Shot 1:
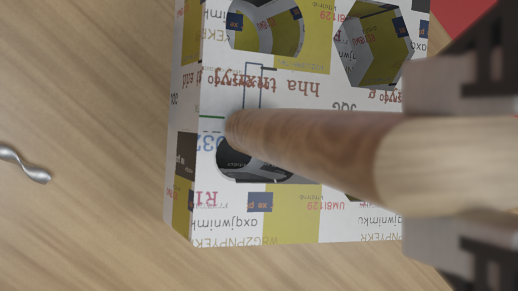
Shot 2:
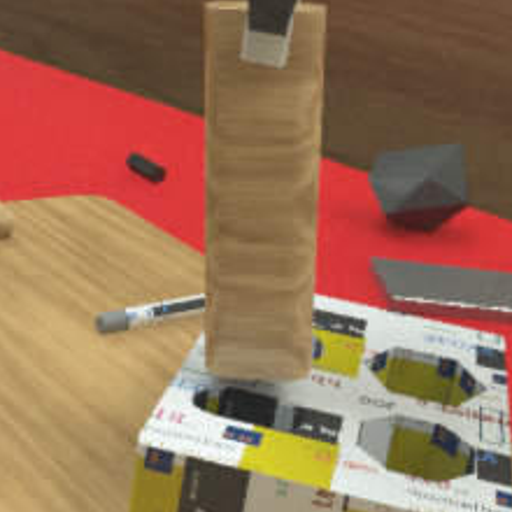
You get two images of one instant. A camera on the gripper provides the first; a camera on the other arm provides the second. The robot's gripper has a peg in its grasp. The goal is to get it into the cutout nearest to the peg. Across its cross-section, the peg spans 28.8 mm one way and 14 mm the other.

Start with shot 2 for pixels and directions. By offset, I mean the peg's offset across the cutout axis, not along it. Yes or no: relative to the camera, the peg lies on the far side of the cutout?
Yes
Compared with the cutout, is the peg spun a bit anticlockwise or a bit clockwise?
anticlockwise
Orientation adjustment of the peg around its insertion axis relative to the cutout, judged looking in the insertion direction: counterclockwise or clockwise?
clockwise
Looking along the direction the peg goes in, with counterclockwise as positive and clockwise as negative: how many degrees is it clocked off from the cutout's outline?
5°
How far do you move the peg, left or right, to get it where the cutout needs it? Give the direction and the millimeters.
0.7 mm left
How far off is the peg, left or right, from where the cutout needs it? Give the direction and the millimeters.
0.7 mm right
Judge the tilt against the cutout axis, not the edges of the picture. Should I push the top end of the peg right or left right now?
Right
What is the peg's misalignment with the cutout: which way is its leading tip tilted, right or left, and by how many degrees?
Right, 8 degrees
